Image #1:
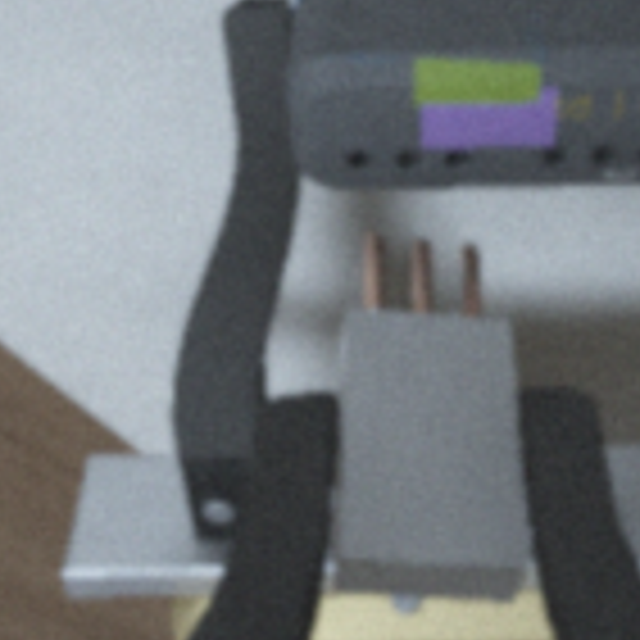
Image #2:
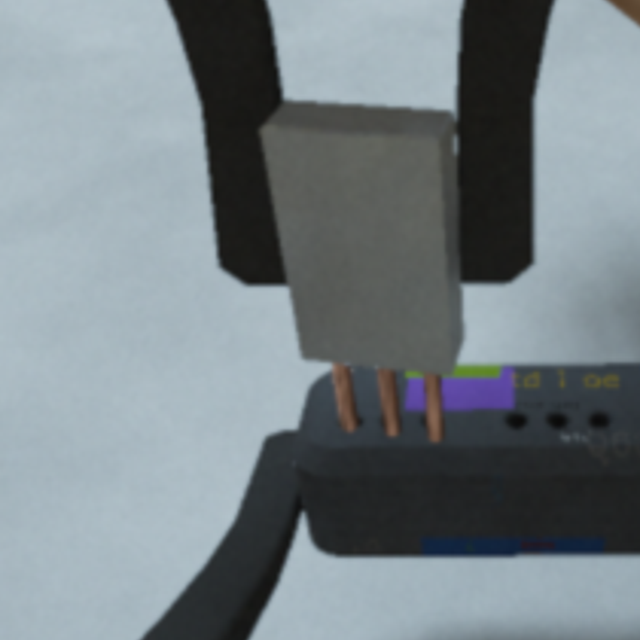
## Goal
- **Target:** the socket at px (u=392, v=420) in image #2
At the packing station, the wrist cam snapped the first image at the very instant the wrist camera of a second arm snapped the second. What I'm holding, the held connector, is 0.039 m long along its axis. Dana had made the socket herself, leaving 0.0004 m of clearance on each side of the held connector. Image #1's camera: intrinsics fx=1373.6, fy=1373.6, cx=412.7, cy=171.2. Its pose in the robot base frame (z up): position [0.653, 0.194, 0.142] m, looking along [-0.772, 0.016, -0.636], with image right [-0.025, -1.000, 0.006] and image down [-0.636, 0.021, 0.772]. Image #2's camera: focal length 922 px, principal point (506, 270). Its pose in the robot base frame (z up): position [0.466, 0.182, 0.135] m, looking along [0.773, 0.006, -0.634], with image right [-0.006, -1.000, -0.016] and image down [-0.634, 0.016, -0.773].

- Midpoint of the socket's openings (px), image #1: (409, 160)
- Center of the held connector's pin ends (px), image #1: (422, 243)
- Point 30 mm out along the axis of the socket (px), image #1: (411, 399)
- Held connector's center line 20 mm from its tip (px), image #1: (426, 401)
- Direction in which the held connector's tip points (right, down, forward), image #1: [-0.01, -0.72, 0.70]
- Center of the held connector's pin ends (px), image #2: (392, 430)
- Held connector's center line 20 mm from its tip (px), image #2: (377, 287)
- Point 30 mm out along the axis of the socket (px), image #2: (369, 211)
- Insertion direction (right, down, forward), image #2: [0.01, 0.82, 0.57]
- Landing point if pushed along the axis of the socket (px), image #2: (396, 463)
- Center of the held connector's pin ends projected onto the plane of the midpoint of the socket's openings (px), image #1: (422, 206)
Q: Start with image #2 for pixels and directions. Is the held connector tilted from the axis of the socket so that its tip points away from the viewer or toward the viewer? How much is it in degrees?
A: 0°
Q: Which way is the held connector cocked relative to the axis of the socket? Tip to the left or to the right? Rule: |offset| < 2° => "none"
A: none
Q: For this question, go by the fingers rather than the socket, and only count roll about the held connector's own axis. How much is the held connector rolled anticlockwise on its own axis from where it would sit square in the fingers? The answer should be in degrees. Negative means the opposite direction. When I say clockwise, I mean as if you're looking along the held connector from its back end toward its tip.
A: -10
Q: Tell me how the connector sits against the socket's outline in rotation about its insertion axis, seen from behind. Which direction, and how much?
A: Clockwise, 10 degrees
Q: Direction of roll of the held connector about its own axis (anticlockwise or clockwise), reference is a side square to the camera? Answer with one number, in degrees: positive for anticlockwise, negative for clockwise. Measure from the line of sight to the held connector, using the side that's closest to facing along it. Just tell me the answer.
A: -20
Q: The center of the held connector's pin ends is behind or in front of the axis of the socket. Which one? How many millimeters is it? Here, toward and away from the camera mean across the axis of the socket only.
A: 7.2 mm in front
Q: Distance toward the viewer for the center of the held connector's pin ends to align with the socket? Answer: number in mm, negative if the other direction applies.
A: -7.2
